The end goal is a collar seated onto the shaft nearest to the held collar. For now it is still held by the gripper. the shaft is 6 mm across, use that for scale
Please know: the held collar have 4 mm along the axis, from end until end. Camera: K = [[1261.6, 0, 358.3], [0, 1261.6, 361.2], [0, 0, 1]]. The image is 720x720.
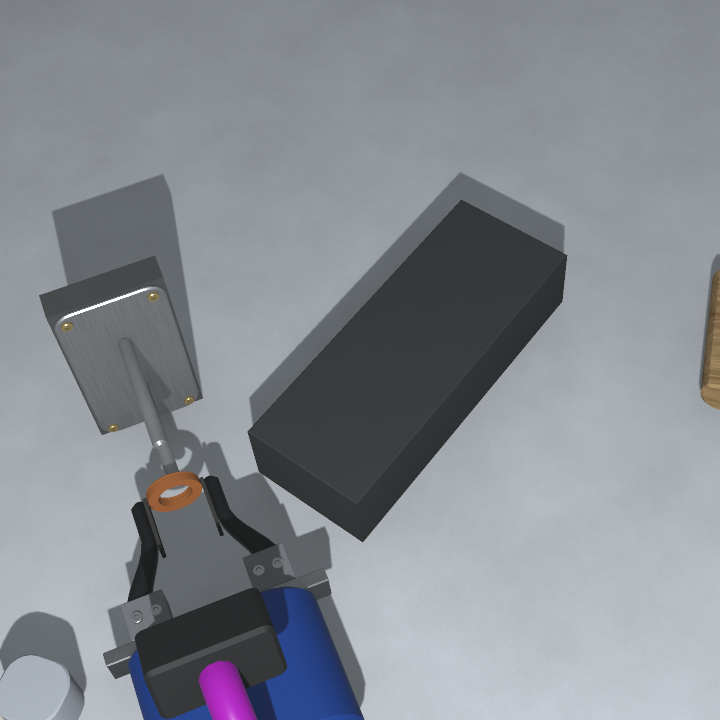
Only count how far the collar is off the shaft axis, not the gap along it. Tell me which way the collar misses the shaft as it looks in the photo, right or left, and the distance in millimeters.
Left, 1.9 millimeters
